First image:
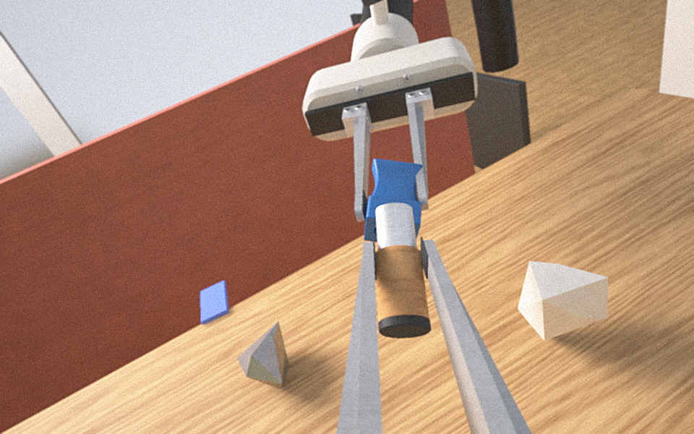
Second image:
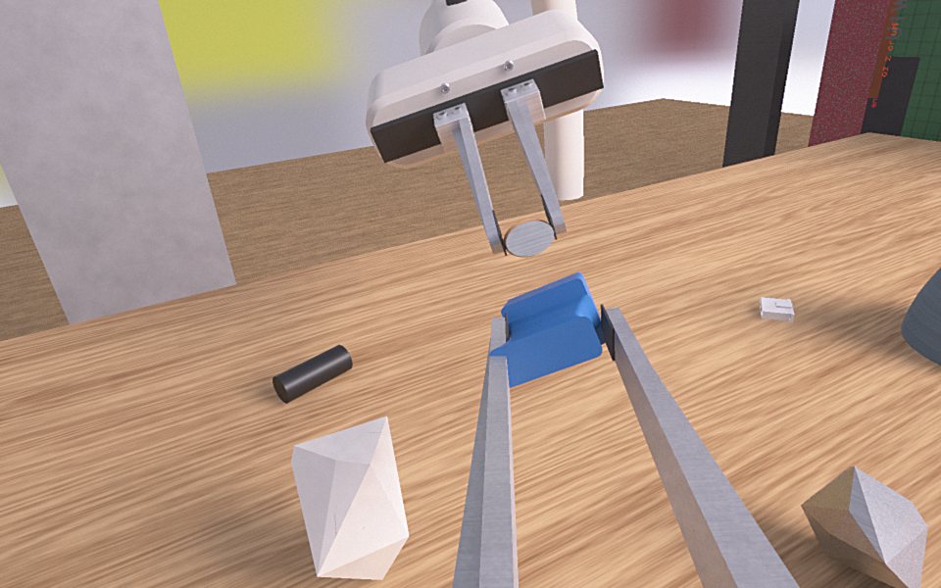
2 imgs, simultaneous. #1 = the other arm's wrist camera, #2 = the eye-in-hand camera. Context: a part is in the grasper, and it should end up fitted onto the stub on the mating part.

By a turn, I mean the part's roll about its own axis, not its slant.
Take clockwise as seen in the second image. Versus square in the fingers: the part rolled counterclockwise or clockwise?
Counterclockwise
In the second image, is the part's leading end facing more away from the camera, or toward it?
Away
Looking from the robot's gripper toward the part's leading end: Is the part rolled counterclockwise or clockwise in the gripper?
Counterclockwise
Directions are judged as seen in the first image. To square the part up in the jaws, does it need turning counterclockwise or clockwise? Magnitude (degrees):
18.0° counterclockwise
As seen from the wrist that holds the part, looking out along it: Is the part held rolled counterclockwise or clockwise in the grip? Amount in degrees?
18.0° counterclockwise
